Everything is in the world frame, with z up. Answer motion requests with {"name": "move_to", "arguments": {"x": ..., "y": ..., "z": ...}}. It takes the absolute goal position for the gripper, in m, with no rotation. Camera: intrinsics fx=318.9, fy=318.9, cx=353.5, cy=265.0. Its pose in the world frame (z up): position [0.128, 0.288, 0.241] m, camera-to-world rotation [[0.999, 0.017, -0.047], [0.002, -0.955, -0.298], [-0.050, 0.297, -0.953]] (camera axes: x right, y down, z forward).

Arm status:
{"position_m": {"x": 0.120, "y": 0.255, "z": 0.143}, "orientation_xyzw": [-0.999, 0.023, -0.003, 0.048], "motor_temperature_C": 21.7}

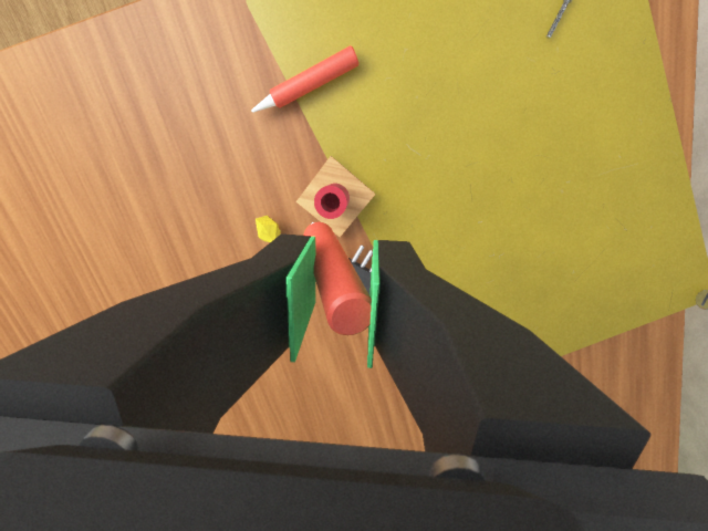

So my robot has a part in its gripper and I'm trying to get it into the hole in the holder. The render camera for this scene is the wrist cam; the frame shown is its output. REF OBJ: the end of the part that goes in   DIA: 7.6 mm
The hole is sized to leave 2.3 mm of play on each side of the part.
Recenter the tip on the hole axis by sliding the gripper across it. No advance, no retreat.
{"name": "move_to", "arguments": {"x": 0.120, "y": 0.258, "z": 0.143}}
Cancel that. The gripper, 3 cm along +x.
{"name": "move_to", "arguments": {"x": 0.150, "y": 0.255, "z": 0.143}}
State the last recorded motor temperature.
21.7 C
